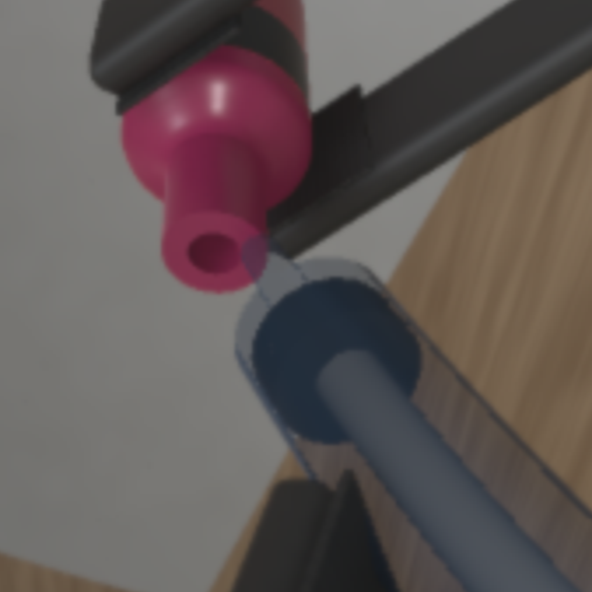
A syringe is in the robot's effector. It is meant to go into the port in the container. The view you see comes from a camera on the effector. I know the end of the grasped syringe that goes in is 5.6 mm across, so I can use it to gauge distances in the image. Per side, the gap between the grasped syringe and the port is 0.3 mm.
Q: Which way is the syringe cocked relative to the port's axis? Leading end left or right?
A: left
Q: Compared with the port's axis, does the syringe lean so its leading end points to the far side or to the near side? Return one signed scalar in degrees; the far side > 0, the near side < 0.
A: 11
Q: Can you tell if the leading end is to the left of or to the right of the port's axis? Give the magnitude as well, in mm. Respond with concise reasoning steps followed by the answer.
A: Leading end at [259, 251], port at [214, 253]
Gap along the axis ≈ 1.0 mm
Pushed straight in, it lands at [259, 245]
Its miss has a component of 45.0 px right
Scale that way ≈ 8.89 px/mm
Offset = 45.0 / 8.89 = 5.1 mm
=> right, 5.1 mm
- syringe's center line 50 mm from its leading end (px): [491, 556]
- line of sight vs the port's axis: 43 degrees
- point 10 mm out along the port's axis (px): [215, 319]
